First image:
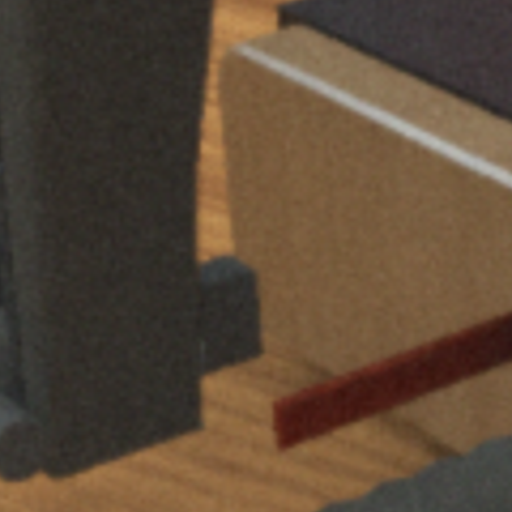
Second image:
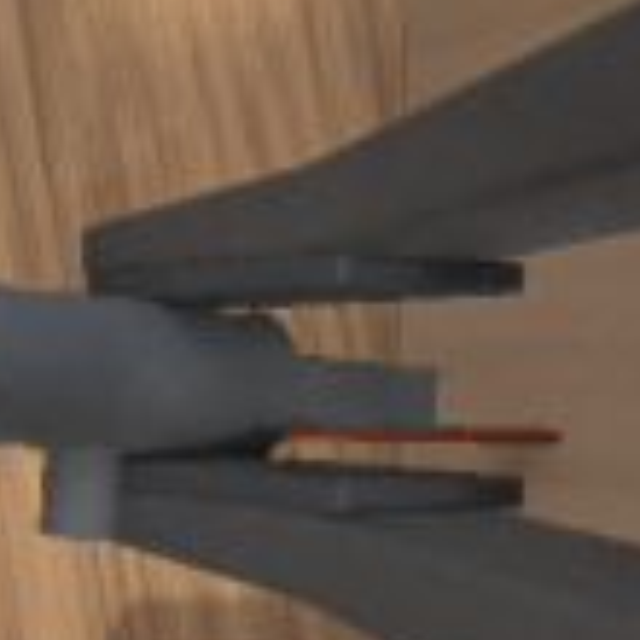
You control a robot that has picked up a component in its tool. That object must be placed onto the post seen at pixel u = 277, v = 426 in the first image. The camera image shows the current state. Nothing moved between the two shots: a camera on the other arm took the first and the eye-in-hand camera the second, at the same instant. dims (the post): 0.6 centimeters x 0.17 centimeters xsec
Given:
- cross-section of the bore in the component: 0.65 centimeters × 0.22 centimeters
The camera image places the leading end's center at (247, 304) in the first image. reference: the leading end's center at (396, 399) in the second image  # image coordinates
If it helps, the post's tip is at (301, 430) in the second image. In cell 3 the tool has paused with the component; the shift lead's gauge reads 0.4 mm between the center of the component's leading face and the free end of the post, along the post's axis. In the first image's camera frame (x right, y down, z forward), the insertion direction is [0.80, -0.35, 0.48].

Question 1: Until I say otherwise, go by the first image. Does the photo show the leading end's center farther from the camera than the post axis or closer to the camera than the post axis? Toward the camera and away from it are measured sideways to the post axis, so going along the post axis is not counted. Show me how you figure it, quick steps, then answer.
The first image: leading end at (247, 304), post at (277, 426)
The second image: leading end at (396, 399), post at (301, 430)
Let g be the gap along the axis, d the offset away from the first image's camera, and s the offset downward in the first image
s ≈ -13.0 mm
In the first image it looks -1.6 mm out along the axis: 0.89 g + 0.46 d + 0.01 s = -1.6
In the second image it looks -3.1 mm across the axis (down is positive): -0.87 d + 0.5 s = -3.1
Solving: g = 0.4 mm, d = -3.9 mm
=> Closer

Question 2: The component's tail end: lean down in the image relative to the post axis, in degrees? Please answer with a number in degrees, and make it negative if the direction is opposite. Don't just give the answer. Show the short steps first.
Leading end at (247, 304)
10 mm back along its center line: (163, 331)
If it were straight, that would be at (165, 333)
The difference has a component of 2.3 px up in the image
At about 9.86 px/mm, that's 2.3 / 9.86 = 0.2 mm
Its tail end leans asin(0.2 / 10) = 1° that way, so its leading end points down in the image
=> -1

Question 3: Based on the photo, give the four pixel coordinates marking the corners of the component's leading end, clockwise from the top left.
(229, 251), (258, 269), (265, 357), (237, 337)

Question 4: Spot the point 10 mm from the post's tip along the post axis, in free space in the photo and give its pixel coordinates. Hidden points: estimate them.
(197, 456)

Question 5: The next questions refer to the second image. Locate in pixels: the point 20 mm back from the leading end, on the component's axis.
(218, 384)

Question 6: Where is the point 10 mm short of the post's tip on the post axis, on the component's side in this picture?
(218, 428)

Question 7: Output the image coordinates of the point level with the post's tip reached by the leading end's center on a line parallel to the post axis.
(399, 399)

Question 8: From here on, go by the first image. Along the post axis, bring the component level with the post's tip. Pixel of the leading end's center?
(250, 303)

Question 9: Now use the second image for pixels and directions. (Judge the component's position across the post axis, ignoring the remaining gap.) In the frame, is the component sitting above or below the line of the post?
Above
